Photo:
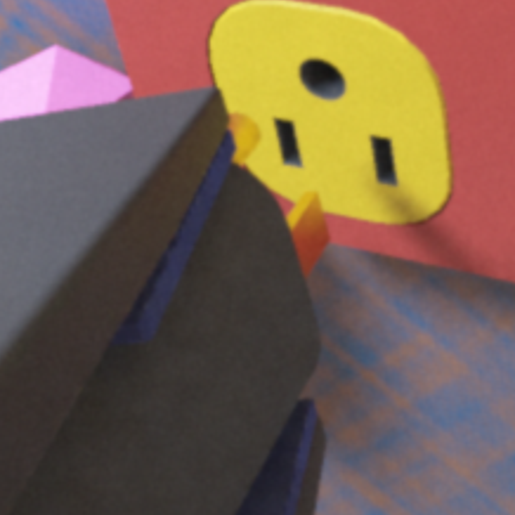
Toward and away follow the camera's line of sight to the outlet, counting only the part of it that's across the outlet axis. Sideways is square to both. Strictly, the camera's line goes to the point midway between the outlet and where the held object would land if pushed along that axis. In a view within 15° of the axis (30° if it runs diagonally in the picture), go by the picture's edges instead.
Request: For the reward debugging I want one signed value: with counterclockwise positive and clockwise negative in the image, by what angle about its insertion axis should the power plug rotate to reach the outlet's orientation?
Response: -10°
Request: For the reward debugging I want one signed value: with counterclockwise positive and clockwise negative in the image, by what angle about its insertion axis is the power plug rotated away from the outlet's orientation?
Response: 10°
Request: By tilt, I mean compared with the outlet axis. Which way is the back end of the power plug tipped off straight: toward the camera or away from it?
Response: The back end is tipped toward the camera.
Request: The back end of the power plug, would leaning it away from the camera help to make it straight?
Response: Yes
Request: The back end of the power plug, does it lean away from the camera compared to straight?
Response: No
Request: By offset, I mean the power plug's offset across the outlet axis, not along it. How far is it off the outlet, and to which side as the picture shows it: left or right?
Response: 3 mm to the left
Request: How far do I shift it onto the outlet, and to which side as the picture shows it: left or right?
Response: 3 mm to the right
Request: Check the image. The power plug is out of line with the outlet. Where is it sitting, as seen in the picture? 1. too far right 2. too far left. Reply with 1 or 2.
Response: 2
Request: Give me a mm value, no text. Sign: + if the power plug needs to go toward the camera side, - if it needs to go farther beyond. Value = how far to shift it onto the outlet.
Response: 2
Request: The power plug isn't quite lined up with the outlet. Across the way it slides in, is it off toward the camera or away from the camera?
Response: away
